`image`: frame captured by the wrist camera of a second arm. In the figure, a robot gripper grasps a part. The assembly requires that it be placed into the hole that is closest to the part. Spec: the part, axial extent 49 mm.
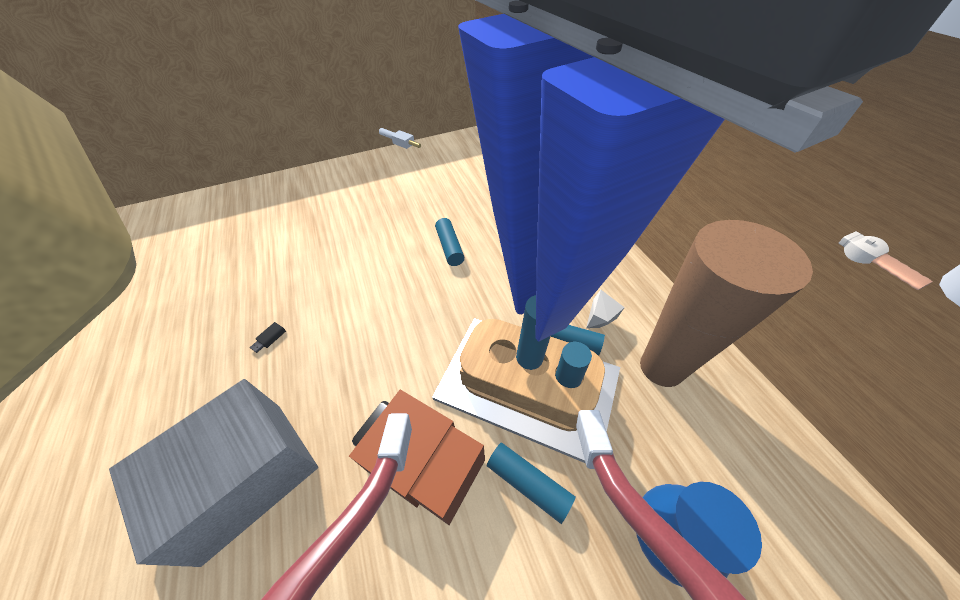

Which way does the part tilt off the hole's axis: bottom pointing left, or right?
left
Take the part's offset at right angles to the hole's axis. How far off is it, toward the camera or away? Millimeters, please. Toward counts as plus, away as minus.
+3 mm
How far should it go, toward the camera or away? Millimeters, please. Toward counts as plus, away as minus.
-3 mm
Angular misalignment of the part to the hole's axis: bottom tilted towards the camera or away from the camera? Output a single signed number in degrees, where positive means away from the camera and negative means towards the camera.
-1
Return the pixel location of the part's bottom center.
[529, 357]
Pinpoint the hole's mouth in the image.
[535, 362]
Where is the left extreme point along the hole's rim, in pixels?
[521, 359]
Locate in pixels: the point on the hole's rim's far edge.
[537, 350]
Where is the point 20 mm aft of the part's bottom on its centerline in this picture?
[534, 339]
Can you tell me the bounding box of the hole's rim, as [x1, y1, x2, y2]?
[521, 350, 549, 375]
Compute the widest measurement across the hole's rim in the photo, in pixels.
28 px
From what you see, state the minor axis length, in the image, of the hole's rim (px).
25 px
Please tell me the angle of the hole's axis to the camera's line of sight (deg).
29°
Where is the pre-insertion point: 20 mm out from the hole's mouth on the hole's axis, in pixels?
[538, 345]
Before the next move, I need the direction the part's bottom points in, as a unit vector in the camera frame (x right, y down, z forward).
[-0.01, 0.62, 0.78]
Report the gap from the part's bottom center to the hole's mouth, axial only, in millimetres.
11 mm
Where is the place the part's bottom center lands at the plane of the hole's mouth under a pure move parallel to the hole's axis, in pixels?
[528, 366]
